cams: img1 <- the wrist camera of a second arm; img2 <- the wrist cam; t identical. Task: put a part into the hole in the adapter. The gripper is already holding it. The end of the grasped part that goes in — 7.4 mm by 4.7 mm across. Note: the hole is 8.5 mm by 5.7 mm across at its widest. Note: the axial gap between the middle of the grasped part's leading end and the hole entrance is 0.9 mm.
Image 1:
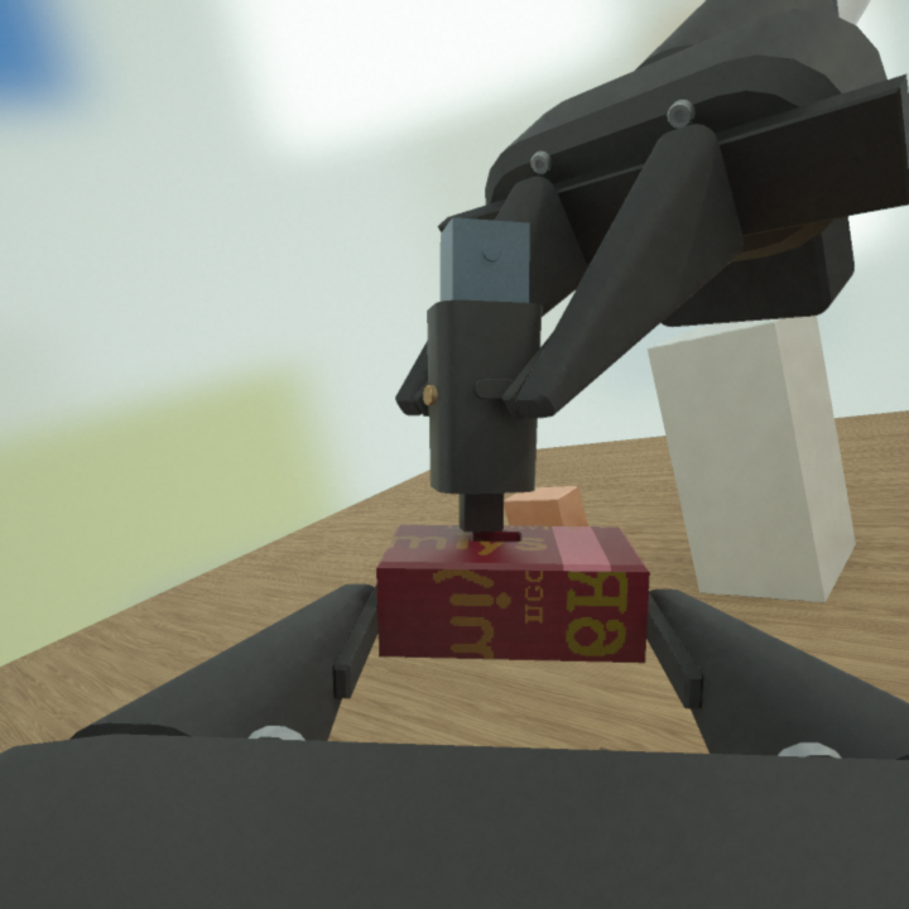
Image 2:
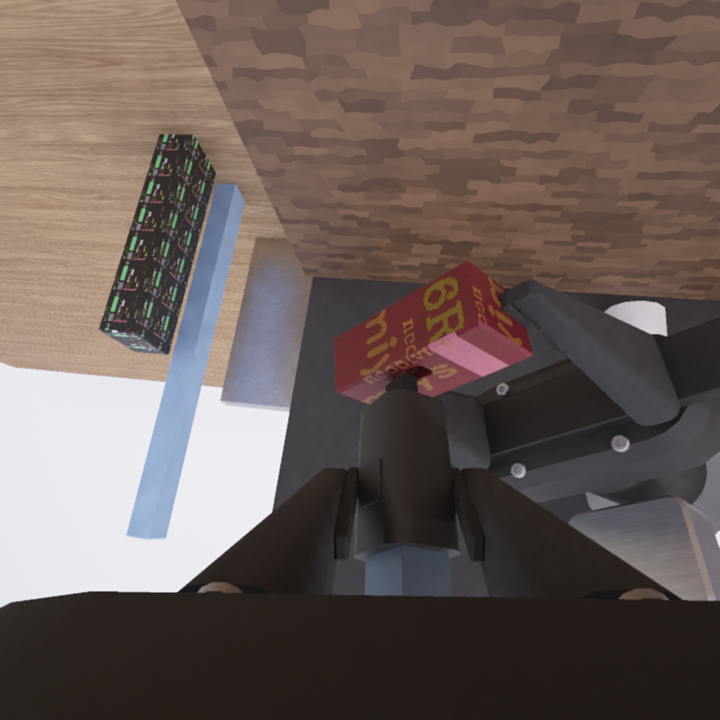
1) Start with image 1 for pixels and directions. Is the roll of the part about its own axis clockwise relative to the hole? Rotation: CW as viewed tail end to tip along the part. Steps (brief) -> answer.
Across its tip, its midline runs from (460, 530) to (500, 528)
Matched to the hole, that would run from (460, 528) to (501, 529)
So it's rolled about 16° counterclockwise
So: No
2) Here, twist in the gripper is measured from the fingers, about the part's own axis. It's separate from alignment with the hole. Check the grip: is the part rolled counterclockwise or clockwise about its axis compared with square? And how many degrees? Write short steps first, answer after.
Across its tip, its midline runs from (460, 530) to (500, 528)
Square in the fingers, that would run from (466, 532) to (494, 526)
So it's rolled about 32° clockwise
So: Clockwise, 32°
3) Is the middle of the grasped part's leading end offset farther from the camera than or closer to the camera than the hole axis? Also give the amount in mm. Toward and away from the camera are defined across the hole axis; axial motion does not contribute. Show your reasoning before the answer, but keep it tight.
Image 1: tip at (480, 529), hole at (496, 536)
Image 2: tip at (401, 381), hole at (412, 375)
Let g be the gap along the axis, d the offset away from image 1's camera, and s the offset to the right in image 1
s ≈ -2.8 mm
In image 1 it looks 1.2 mm out along the axis: 0.95 g + 0.3 d = 1.2
In image 2 it looks 1.2 mm out along the axis: 0.9 g - 0.35 d - 0.27 s = 1.2
Solving: g = 0.9 mm, d = 1.1 mm
So: Farther, 1.1 mm
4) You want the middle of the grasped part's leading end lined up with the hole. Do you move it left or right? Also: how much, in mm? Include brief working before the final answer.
Tip at (480, 529), hole at (496, 536)
Gap along the axis ≈ 0.9 mm
Pushed straight in, it lands at (480, 534)
Its miss has a component of 15.6 px left
Scale that way ≈ 5.56 px/mm
Offset = 15.6 / 5.56 = 2.8 mm
So: Right, 2.8 mm
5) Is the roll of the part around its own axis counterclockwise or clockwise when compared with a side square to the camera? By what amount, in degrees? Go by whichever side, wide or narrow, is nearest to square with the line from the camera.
Counterclockwise, 15°
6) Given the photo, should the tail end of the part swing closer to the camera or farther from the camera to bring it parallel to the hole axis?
Closer
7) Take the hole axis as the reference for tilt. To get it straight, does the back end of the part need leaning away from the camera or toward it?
Toward the camera
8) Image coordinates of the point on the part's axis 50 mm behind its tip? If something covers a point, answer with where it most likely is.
(483, 247)
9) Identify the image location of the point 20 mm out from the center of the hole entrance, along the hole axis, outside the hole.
(497, 425)
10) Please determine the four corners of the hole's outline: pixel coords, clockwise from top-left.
(473, 531), (519, 531), (520, 541), (472, 541)
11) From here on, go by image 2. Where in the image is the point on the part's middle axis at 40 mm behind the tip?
(405, 559)
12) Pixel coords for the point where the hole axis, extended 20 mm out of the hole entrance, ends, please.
(422, 457)
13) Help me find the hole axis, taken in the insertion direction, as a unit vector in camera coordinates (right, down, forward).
[-0.05, -0.88, 0.48]
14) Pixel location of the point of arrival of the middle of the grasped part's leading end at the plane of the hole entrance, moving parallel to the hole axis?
(400, 378)
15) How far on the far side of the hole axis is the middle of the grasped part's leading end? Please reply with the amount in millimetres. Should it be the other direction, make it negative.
0.8
